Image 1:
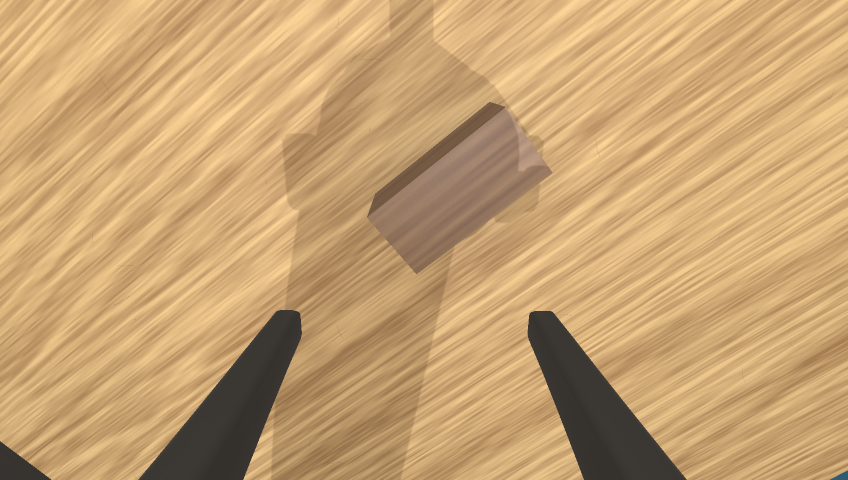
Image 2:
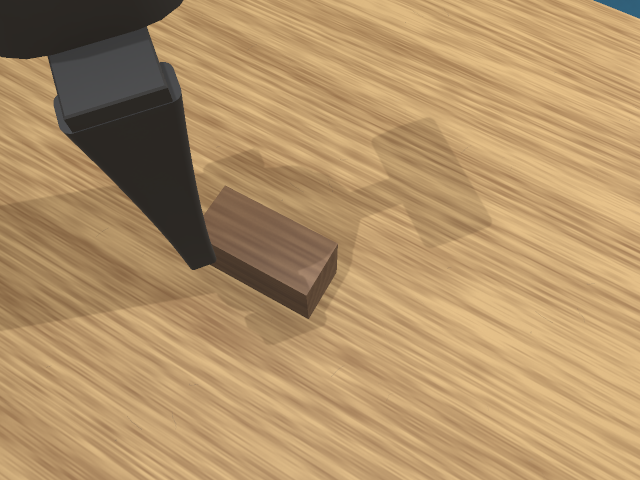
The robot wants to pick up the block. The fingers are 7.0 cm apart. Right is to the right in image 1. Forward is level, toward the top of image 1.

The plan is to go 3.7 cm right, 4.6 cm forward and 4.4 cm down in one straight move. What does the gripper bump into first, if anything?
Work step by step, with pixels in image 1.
Path of the gripper's tip: (415, 324) to (515, 152)
Height above the table: 8.9 cm to 4.6 cm
Nothing is in the way.
Answer: Nothing
